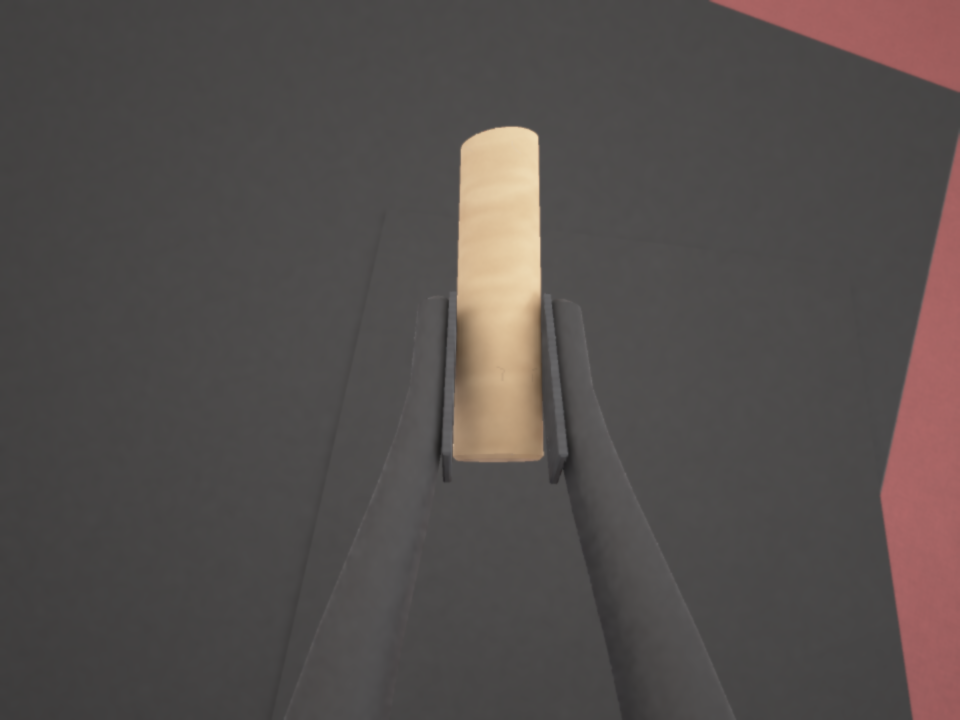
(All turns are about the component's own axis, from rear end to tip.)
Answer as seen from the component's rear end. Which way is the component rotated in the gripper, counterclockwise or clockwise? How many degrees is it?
counterclockwise, 22°
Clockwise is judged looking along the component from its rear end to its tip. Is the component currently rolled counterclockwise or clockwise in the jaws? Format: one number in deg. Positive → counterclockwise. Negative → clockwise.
+22
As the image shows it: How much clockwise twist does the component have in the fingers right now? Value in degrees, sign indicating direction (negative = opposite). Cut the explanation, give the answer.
-22
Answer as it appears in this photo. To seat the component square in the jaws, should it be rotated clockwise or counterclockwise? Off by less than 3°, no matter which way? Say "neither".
clockwise
